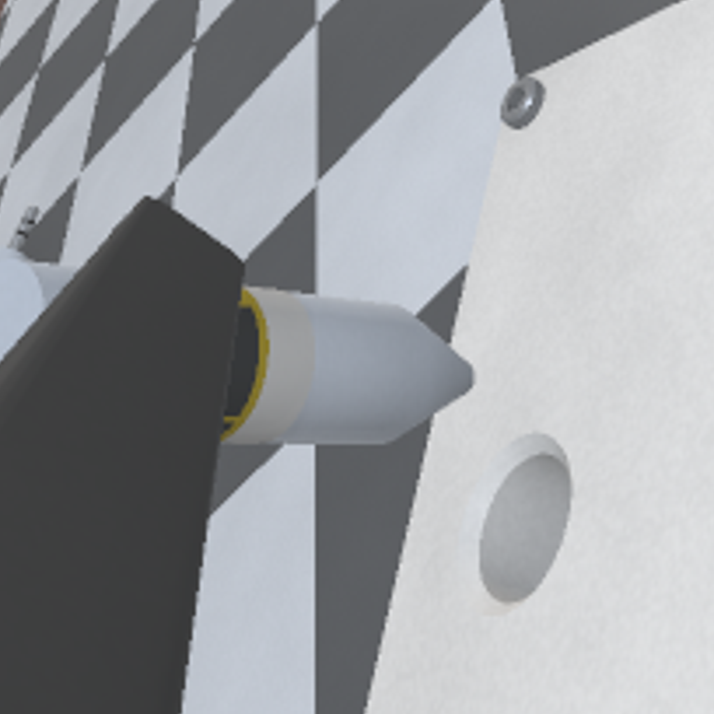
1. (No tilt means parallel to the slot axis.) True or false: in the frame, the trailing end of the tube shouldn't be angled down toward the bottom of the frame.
True

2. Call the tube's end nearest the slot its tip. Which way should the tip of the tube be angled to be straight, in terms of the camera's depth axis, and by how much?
Toward the camera, 17°

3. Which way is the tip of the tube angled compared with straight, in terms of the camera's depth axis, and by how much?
Away from the camera, 17°

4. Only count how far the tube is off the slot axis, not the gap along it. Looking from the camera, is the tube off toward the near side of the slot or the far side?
Far side

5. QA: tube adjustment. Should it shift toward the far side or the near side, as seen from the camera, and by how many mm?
Near side, 11.7 mm

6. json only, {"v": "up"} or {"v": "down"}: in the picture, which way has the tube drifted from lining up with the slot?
{"v": "up"}

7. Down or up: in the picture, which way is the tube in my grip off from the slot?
up
